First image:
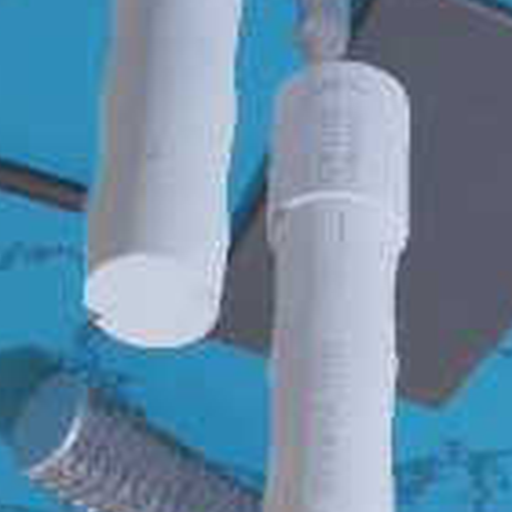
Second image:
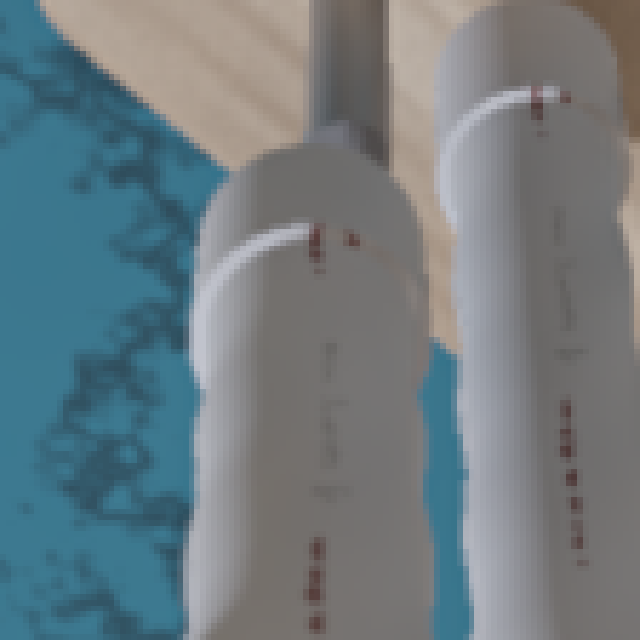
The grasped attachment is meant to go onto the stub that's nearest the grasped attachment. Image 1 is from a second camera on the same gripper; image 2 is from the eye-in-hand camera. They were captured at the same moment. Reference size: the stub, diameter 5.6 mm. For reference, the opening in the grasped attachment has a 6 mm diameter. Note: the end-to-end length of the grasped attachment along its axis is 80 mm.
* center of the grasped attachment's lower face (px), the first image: [340, 107]
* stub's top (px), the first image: [321, 40]
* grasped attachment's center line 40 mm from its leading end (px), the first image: [329, 475]
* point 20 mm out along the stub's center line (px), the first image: [317, 186]
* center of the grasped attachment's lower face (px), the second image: [311, 251]
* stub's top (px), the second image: [347, 161]
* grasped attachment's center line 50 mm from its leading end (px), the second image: [309, 629]
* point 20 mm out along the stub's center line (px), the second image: [345, 327]
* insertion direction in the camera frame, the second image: [0.03, -0.66, 0.75]
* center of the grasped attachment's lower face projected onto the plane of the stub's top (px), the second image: [313, 169]
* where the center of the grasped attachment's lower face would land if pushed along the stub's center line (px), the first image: [342, 35]
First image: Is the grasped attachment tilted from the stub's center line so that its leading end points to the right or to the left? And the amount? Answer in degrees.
right, 0.5°
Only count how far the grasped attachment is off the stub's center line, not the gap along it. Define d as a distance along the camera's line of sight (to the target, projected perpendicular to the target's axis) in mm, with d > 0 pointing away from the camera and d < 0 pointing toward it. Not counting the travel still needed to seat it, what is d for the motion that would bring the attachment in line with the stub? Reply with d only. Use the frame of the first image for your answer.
0.6
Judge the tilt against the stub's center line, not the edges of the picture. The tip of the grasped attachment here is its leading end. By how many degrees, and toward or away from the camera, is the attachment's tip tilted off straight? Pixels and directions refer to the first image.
9.7 degrees, toward the camera.
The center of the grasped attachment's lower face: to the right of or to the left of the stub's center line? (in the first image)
right
